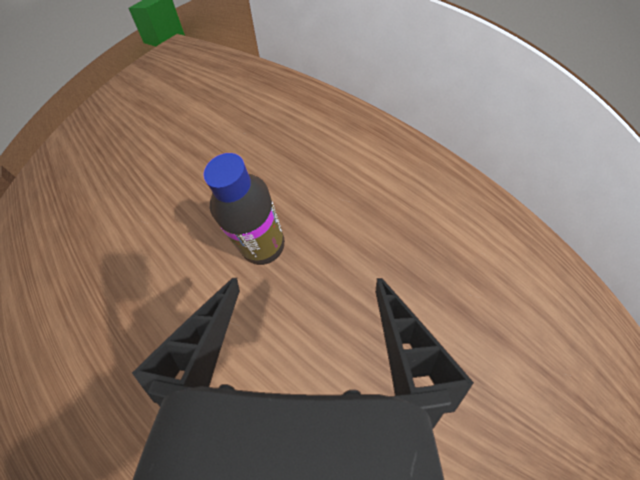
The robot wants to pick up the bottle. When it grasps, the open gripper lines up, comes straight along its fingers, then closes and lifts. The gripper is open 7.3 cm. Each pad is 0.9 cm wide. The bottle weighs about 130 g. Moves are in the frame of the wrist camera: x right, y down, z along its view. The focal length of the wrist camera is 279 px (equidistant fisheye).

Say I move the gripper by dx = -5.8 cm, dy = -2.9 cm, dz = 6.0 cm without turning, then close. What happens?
It slips out as the fingers close.

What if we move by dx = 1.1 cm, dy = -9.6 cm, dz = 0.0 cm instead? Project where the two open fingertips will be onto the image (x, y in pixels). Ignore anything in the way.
[262, 112] and [391, 111]

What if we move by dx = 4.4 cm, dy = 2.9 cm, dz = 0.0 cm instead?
[321, 338] and [448, 331]

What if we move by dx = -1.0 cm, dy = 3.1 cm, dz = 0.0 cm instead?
[224, 338] and [355, 341]

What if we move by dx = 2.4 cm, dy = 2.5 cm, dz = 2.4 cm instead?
[288, 319] and [404, 317]
